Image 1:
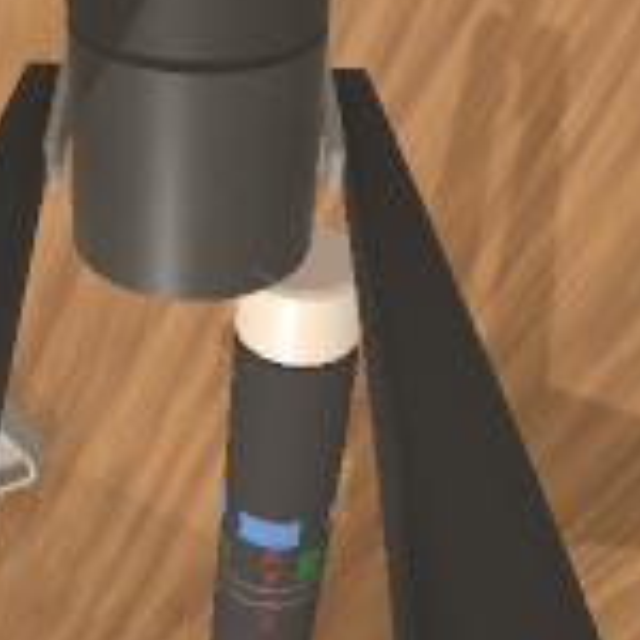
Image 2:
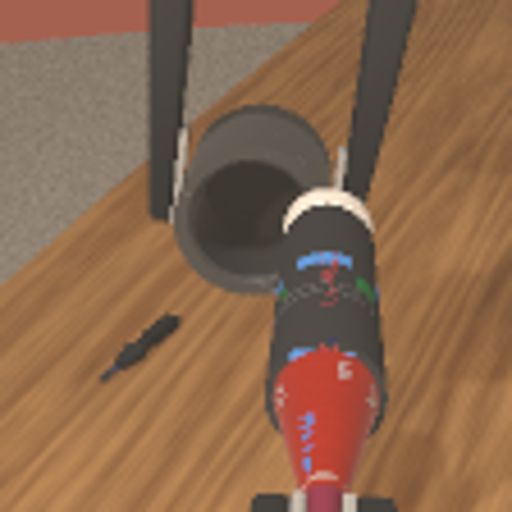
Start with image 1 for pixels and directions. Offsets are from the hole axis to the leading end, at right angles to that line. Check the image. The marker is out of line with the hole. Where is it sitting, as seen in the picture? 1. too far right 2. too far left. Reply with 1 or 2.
1
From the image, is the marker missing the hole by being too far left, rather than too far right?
No
